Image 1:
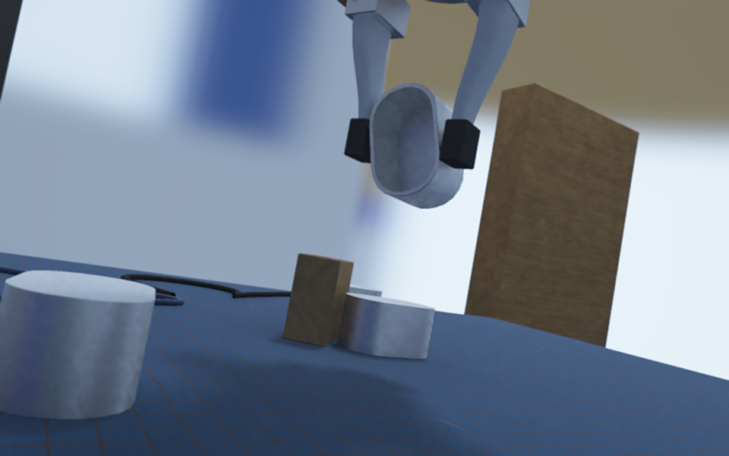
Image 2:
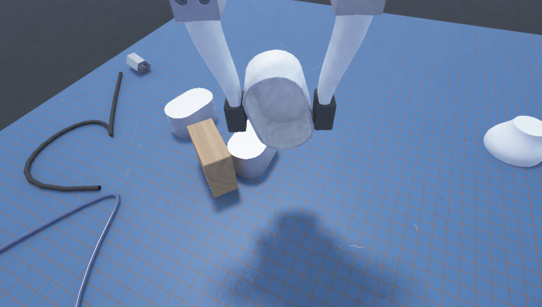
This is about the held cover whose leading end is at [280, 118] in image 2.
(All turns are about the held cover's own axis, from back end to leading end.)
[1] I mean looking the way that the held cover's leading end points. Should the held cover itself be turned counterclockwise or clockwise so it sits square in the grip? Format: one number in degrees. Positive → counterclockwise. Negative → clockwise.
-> 15.9
